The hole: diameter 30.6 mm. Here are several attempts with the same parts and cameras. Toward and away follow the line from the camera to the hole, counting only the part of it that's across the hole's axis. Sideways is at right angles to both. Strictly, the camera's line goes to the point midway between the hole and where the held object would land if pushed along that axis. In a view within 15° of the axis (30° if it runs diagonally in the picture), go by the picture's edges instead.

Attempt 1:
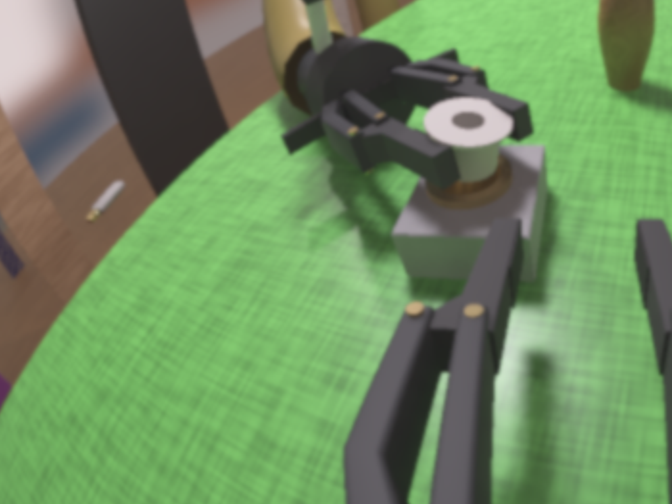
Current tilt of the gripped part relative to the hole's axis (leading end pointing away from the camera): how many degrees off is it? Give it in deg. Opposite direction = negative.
5
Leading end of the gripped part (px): (466, 162)
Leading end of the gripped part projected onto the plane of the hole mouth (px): (468, 170)
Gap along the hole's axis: 4.7 mm

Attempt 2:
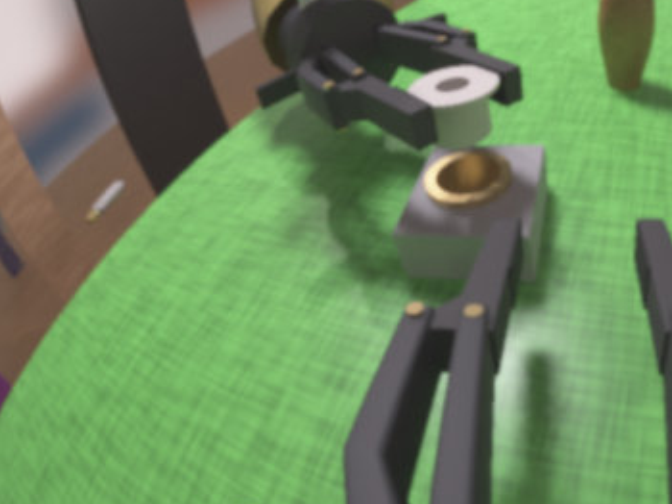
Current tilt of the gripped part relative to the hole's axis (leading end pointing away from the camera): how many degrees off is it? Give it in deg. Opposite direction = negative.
0
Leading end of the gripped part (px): (460, 131)
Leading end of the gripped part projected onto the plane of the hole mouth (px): (468, 173)
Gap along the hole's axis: 22.0 mm

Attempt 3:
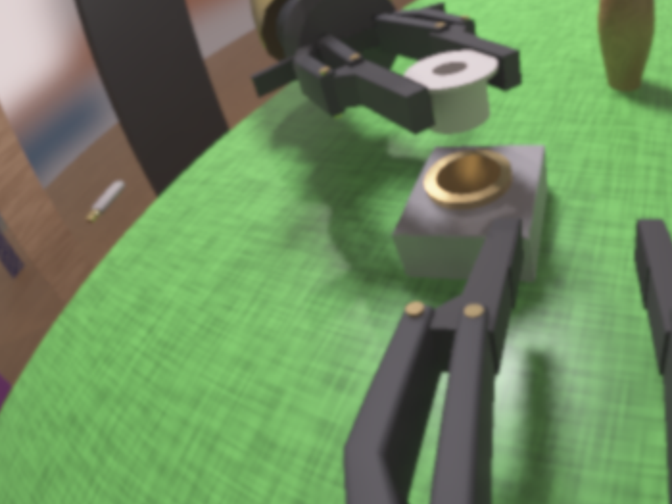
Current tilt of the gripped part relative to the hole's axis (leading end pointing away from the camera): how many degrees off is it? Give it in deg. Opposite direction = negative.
0
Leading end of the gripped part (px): (457, 117)
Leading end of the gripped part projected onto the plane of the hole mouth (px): (468, 173)
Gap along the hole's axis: 29.1 mm

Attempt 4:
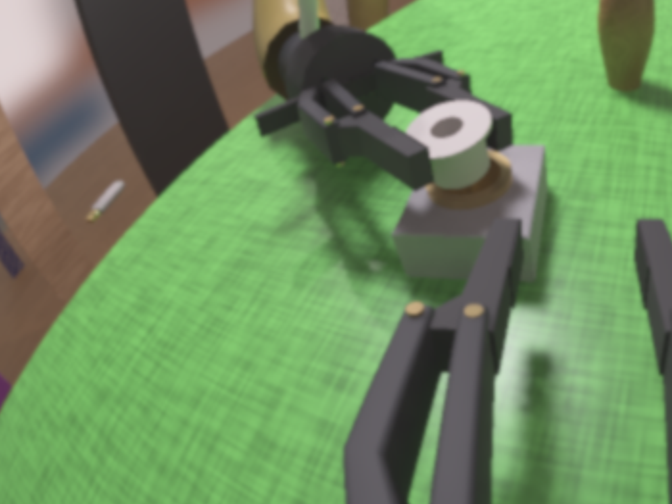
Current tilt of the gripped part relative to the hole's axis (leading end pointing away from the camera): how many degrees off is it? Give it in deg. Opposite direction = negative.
7
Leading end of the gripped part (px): (459, 166)
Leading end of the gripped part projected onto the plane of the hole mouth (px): (461, 175)
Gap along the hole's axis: 5.0 mm

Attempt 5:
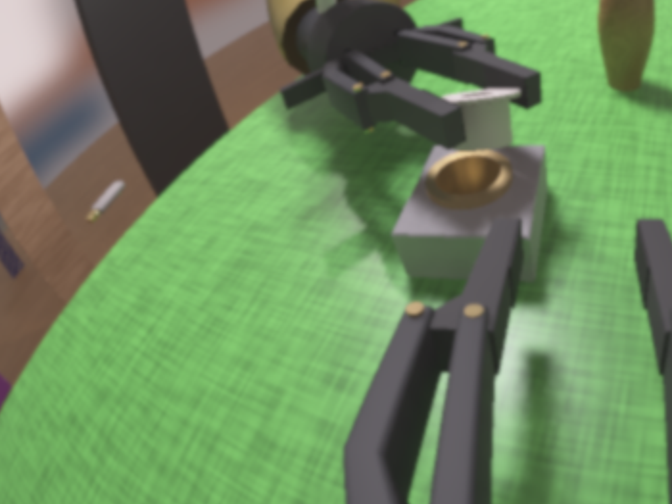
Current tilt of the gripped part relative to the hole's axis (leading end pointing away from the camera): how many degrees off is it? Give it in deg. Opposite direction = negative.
-20
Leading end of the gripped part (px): (482, 144)
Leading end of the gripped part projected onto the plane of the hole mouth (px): (485, 166)
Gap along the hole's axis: 12.2 mm

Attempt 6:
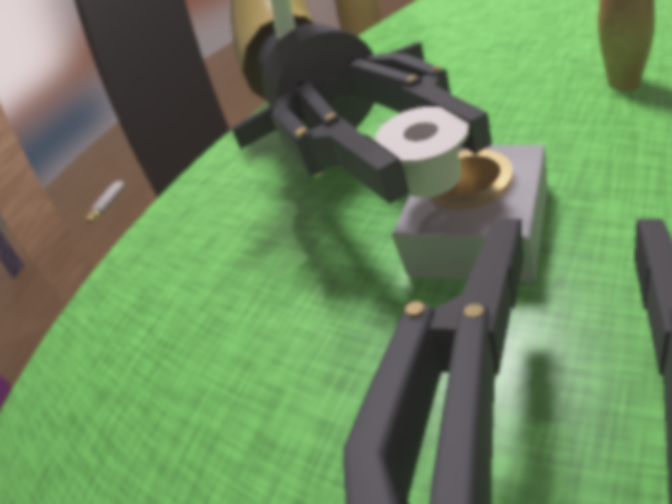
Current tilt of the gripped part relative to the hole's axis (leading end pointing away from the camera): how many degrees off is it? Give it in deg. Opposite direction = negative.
3
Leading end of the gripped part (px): (429, 175)
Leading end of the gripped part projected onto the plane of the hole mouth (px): (433, 193)
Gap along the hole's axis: 9.6 mm

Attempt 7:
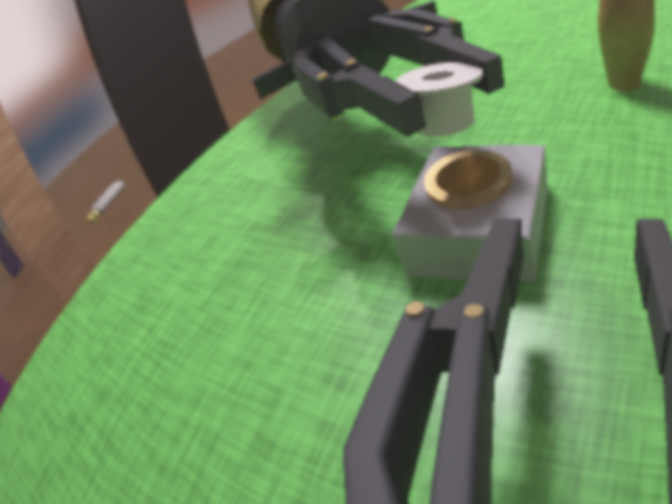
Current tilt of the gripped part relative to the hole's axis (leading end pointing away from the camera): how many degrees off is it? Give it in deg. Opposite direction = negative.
-6
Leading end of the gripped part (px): (444, 123)
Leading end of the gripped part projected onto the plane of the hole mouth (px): (452, 164)
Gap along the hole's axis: 22.0 mm

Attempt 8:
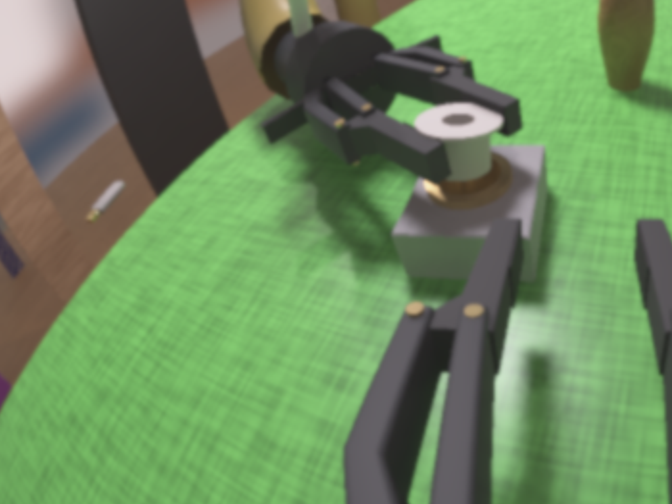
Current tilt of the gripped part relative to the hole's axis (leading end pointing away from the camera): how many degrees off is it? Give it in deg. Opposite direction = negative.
-5
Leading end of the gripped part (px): (460, 165)
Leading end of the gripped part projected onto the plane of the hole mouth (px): (461, 173)
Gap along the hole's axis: 4.6 mm
